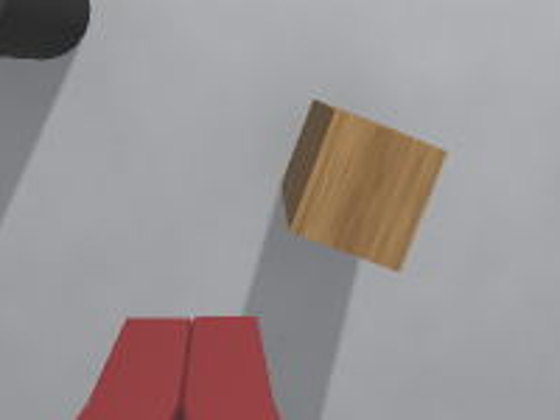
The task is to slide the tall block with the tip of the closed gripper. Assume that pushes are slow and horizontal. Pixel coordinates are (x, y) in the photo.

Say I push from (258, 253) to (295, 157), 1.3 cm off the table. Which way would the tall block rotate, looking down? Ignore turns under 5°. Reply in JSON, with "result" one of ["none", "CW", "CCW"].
{"result": "CW"}
